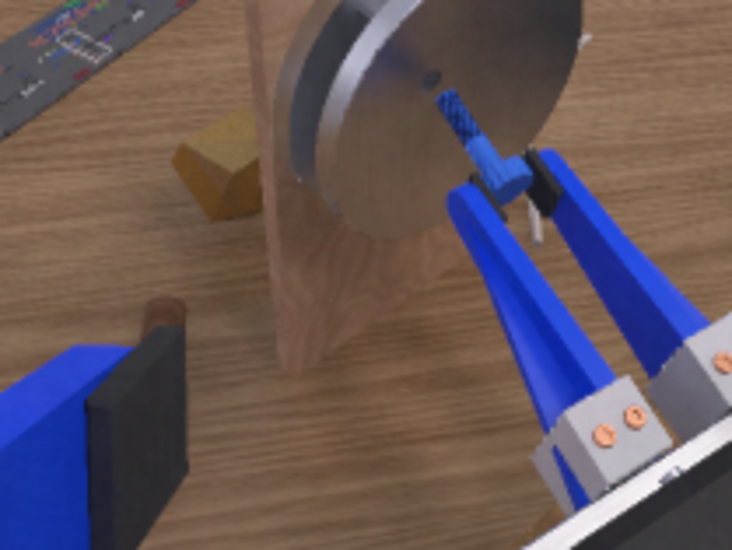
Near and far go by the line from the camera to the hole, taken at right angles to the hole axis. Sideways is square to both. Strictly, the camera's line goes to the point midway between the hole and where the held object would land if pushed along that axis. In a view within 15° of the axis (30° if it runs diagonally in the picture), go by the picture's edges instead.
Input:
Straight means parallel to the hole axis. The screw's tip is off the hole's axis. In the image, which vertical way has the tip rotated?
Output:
Up
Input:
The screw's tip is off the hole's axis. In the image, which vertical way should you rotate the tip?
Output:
Down
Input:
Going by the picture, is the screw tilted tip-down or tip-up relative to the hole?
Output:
tip-up
